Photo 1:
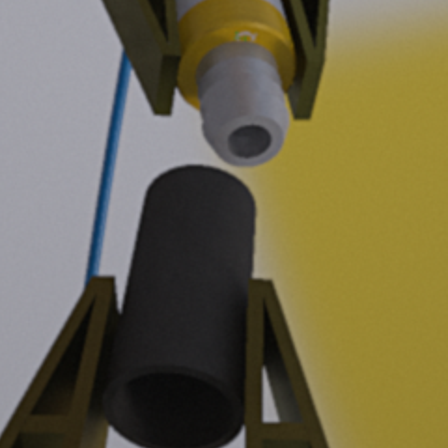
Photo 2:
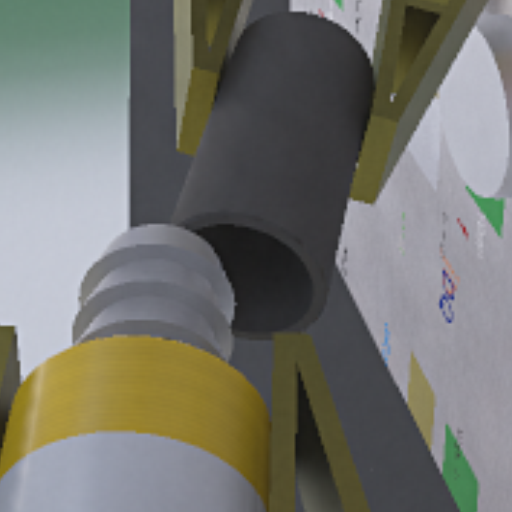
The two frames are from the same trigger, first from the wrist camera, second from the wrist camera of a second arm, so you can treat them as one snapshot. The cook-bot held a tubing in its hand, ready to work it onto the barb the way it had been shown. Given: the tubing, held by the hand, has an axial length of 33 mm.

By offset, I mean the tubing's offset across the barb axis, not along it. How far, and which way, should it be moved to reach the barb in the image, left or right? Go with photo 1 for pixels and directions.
9.2 mm right

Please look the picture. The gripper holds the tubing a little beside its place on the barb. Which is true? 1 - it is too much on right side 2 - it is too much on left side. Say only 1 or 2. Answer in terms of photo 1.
2

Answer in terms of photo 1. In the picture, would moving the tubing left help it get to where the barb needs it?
No

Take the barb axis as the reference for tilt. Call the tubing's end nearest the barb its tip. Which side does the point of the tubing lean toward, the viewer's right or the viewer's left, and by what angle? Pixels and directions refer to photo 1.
The viewer's right, 10.3°

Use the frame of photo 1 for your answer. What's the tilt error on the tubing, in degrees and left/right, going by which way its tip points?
10.3° right

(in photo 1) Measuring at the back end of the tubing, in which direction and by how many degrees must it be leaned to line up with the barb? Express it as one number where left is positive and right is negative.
-10.3°

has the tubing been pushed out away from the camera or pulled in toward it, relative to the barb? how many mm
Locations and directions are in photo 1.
pushed out away from the camera, 5.8 mm

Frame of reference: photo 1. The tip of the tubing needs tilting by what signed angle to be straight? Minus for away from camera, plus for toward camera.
+3.5°

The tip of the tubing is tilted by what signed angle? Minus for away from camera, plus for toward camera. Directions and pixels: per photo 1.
-3.5°

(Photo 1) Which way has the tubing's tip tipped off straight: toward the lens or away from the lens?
Away from the lens, by 3.5°.
